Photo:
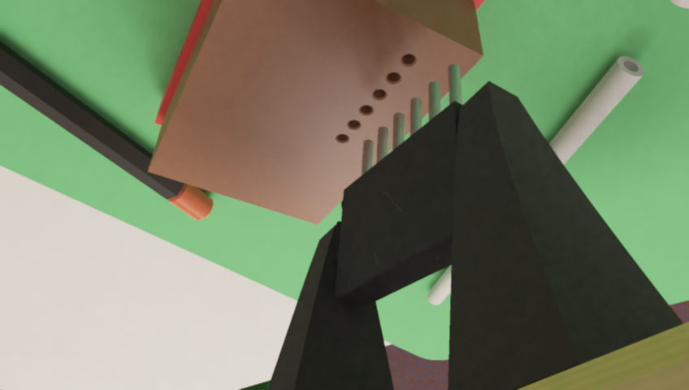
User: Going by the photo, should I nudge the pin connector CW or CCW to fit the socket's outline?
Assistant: Nudge it 3° CCW.
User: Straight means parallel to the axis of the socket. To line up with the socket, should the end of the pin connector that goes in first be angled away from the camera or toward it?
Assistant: away
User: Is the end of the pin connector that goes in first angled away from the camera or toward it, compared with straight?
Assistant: toward
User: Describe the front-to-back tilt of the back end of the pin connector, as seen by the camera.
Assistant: Leaning away from the camera
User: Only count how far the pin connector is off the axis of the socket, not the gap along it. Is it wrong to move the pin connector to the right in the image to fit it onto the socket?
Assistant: Yes
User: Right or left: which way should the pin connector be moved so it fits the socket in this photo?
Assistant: left
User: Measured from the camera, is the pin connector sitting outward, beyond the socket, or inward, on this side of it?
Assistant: Inward
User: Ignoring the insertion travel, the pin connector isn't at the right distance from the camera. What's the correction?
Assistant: Move it farther from the camera.
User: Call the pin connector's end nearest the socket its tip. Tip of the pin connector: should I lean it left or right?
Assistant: Left.
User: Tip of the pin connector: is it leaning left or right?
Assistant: Right.
